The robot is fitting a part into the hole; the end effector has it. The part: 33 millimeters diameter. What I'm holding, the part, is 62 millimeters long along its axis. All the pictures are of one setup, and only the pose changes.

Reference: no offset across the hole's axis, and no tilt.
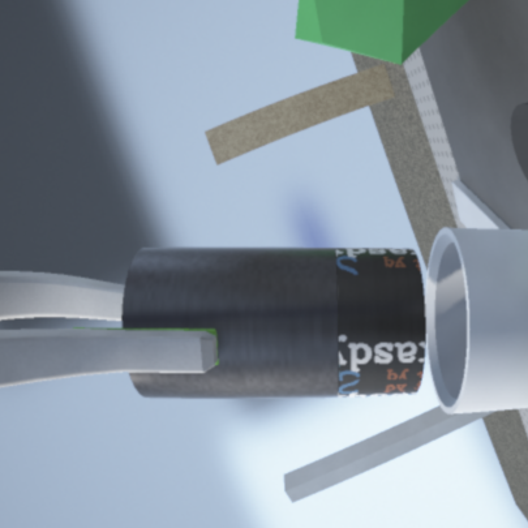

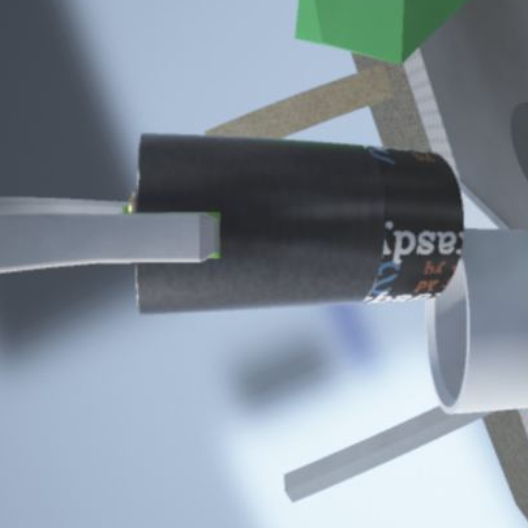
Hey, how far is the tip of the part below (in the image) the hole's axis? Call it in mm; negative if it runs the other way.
-21.5
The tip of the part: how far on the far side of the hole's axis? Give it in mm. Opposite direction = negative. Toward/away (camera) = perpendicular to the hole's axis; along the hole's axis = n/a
-2.5

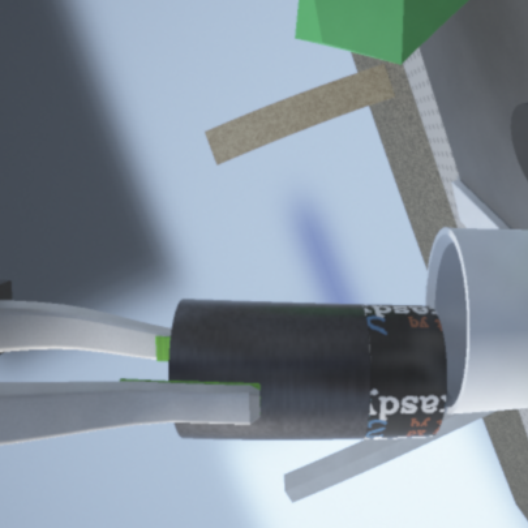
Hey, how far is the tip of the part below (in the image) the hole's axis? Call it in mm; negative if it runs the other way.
11.9
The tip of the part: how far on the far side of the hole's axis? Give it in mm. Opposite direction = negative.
12.9

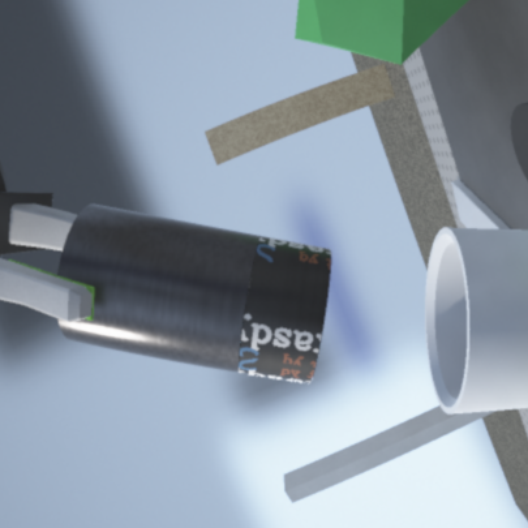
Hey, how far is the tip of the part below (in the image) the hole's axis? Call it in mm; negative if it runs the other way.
-1.5
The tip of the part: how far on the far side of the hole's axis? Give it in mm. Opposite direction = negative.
12.3

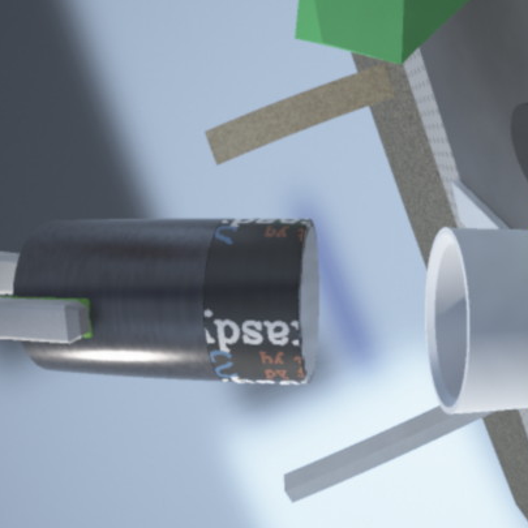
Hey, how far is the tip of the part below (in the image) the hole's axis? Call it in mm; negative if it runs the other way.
-4.5
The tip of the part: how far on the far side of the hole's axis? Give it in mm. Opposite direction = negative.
-10.7
